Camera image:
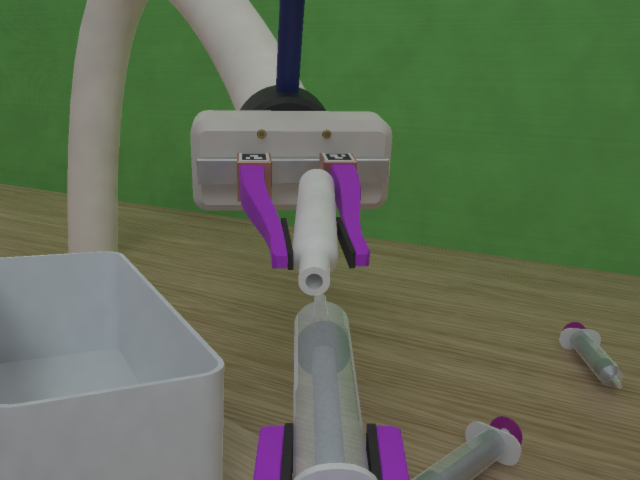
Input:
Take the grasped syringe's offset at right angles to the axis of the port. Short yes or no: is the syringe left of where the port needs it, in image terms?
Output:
No
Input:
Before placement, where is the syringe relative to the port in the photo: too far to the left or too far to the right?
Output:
It's too far to the right.
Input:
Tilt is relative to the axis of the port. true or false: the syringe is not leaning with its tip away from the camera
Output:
true
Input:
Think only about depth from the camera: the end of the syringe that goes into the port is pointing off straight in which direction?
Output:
Toward the camera
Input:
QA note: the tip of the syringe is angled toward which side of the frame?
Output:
Left
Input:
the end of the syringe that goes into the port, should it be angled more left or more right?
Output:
right
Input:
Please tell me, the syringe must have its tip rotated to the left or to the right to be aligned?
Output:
To the right.
